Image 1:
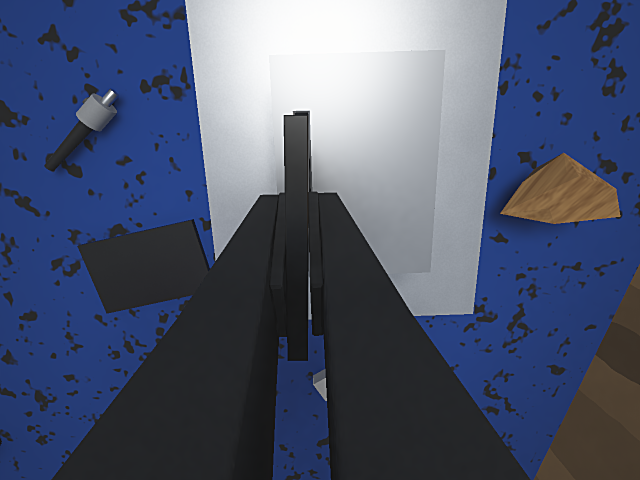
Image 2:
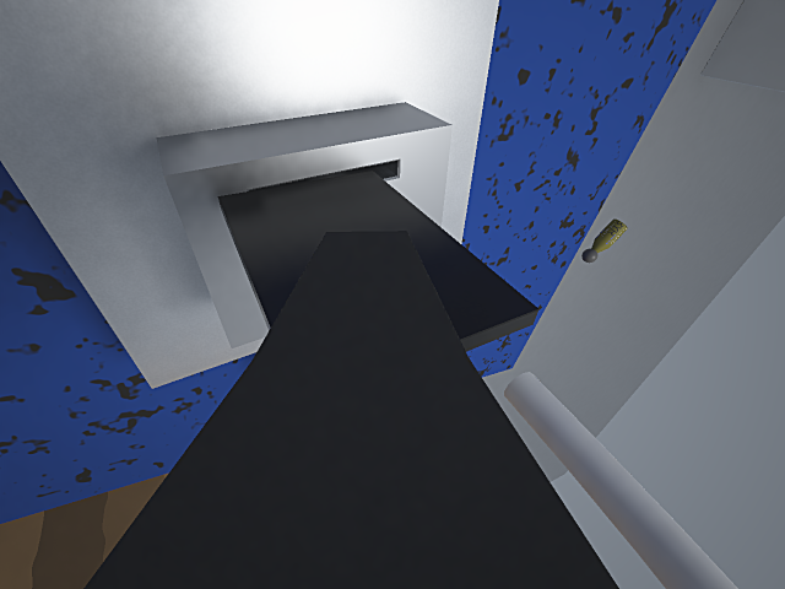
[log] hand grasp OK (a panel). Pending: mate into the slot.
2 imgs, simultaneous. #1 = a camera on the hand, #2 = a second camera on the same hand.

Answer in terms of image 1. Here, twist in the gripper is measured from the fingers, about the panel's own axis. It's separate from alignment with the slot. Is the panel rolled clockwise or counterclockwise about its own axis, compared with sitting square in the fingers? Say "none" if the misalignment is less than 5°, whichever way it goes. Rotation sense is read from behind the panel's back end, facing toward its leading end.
none
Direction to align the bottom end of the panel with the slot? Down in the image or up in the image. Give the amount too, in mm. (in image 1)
up, 8.5 mm
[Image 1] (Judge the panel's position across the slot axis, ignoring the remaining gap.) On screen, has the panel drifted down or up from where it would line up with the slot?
Down
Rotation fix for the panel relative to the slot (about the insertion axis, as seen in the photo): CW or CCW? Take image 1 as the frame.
CCW
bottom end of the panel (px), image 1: (304, 198)
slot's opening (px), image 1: (303, 176)
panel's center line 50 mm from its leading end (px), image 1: (300, 228)
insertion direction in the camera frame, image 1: [-0.01, -0.25, 0.97]
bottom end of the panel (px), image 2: (301, 188)
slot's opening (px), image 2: (330, 183)
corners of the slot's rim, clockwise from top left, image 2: (249, 191), (398, 161), (398, 176), (253, 208)
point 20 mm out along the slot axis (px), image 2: (359, 214)
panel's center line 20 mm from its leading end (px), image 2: (327, 221)
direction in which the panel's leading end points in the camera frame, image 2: [-0.46, -0.58, 0.67]
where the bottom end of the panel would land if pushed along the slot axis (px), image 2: (301, 188)
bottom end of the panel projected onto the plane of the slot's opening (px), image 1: (304, 198)
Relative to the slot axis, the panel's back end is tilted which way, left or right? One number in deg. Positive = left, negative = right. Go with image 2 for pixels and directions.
0
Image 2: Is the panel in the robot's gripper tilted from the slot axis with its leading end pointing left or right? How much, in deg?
0°
